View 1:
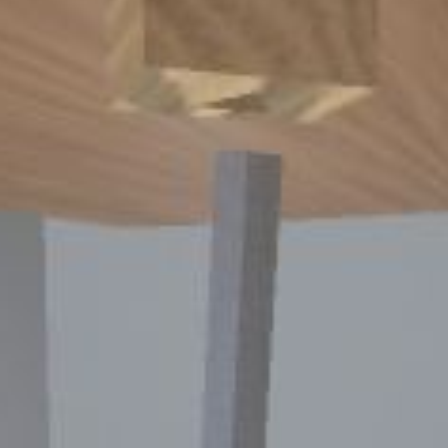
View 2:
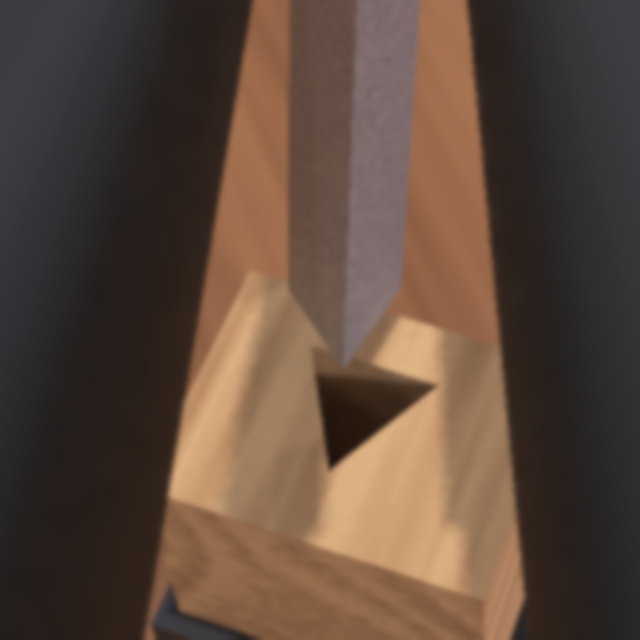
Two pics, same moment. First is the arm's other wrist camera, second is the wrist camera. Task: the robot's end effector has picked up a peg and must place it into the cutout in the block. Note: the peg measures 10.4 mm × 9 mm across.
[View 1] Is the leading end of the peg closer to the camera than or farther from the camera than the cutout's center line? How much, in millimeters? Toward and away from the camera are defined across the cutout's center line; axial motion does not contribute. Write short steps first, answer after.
View 1: leading end at (248, 152), cutout at (239, 104)
View 2: leading end at (344, 314), cutout at (359, 399)
Let g be the gap along the axis, d the offset away from view 1's camera, and s the offset to the right in view 1
s ≈ 1.3 mm
In view 1 it looks 7.1 mm out along the axis: 0.97 g + 0.24 d = 7.1
In view 2 it looks 7.7 mm out along the axis: 0.46 g + 0.88 d + 0.11 s = 7.7
Solving: g = 6.0 mm, d = 5.5 mm
Final answer: 5.5 mm farther

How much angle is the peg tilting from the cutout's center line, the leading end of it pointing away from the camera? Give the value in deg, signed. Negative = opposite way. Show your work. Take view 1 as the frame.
If it were straight, the peg would be seen about 80° from end-on
It's seen about 87° from end-on
Its back end leans 87 - 80 = 7° farther from the camera, so its leading end points closer to the camera
Final answer: -7

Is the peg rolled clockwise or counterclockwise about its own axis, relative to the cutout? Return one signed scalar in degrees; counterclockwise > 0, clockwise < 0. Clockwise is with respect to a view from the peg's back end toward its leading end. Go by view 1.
22

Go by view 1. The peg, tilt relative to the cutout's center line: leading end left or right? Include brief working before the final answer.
Leading end at (248, 152)
30 mm back along its center line: (238, 346)
If it were straight, that would be at (251, 350)
The difference has a component of 13.7 px left
At about 6.51 px/mm, that's 13.7 / 6.51 = 2.1 mm
Its back end leans asin(2.1 / 30) = 4° that way, so its leading end points right
Final answer: Right
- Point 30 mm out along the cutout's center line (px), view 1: (242, 311)
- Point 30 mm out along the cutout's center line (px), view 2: (341, 224)
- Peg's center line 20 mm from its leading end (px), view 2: (349, 167)
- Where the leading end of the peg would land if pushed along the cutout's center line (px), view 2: (347, 346)
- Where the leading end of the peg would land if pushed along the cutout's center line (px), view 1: (248, 112)
